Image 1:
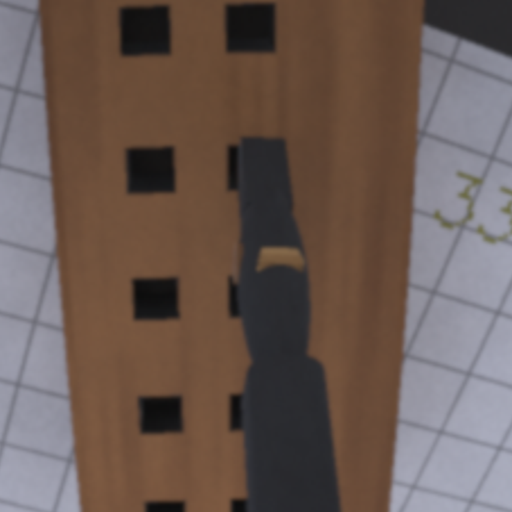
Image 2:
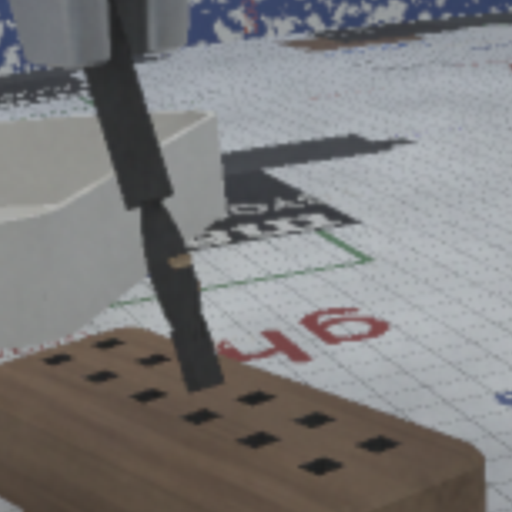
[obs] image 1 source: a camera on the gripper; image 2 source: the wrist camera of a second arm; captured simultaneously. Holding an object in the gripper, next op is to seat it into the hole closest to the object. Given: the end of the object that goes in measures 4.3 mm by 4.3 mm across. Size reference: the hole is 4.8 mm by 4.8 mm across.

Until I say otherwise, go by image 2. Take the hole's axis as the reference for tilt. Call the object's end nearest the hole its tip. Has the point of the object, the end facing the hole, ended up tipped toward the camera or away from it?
Toward the camera

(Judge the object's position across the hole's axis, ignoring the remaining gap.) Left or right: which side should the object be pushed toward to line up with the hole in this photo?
left

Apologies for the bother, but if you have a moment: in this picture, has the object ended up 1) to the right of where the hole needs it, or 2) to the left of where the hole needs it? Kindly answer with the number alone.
1

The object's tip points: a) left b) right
b

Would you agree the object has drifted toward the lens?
Yes

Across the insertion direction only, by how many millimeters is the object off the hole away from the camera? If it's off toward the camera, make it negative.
-2.9 mm

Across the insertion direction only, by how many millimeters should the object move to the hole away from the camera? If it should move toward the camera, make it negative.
+2.9 mm
